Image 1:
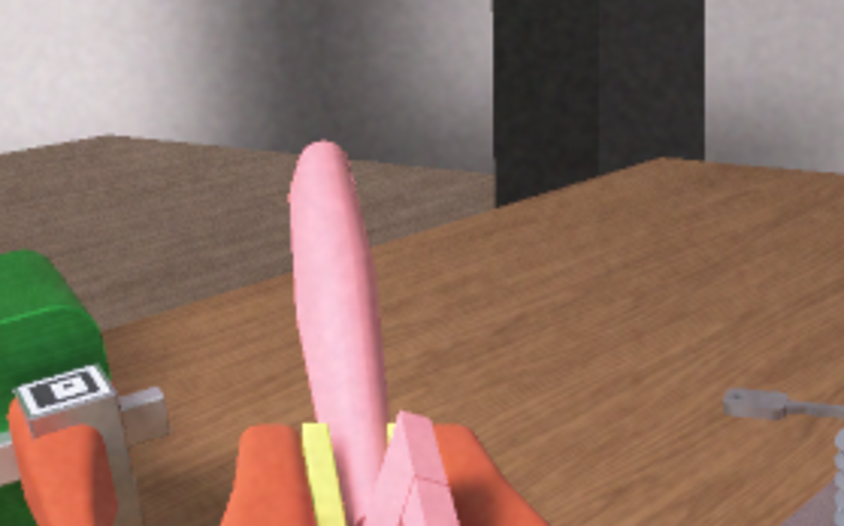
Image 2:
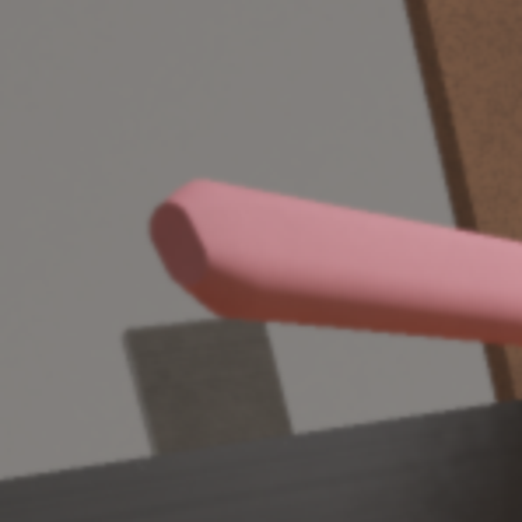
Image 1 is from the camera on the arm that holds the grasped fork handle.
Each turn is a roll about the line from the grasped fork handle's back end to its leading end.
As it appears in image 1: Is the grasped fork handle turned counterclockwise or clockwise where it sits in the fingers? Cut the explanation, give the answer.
Clockwise
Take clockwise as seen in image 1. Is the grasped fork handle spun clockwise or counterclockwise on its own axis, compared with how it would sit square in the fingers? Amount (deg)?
15.9° clockwise
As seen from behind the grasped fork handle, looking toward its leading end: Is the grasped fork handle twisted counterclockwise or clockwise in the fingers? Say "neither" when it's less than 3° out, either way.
Clockwise
